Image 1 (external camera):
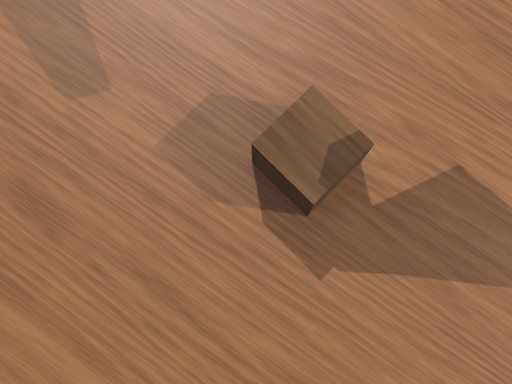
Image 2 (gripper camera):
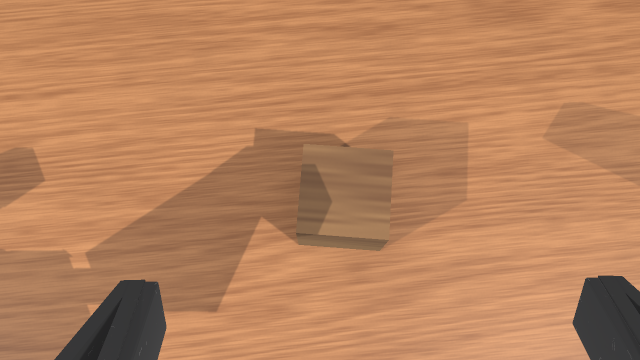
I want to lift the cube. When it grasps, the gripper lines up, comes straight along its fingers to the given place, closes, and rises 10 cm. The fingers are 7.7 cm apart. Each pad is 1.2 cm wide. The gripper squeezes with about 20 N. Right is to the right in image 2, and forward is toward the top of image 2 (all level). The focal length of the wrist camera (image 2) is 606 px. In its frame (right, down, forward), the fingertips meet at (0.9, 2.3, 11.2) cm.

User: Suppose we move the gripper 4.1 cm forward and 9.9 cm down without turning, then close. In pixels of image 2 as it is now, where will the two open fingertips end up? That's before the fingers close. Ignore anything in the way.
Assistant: (239, 197) and (452, 195)

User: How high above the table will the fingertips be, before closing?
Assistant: 1.3 cm

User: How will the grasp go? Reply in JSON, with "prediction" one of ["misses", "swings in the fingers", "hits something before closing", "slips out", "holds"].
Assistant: {"prediction": "holds"}

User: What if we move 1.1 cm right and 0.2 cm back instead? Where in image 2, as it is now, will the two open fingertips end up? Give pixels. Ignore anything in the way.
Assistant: (221, 316) and (637, 312)

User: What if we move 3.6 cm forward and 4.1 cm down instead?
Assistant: (209, 168) and (499, 166)
